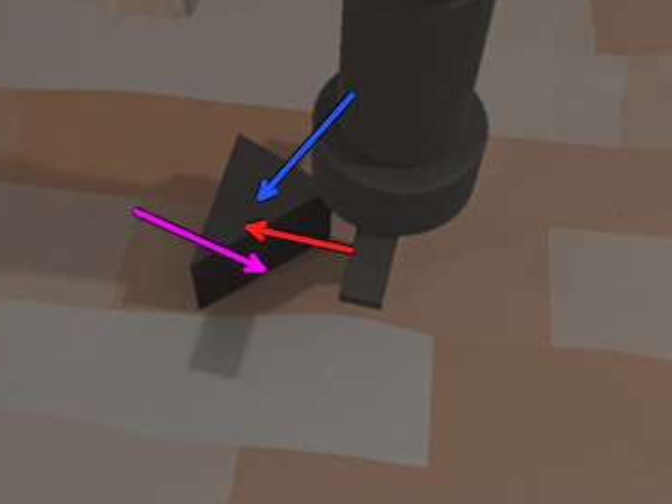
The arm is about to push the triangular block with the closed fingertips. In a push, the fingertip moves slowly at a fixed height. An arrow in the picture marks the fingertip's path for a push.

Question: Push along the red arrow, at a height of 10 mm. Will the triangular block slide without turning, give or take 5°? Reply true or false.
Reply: false
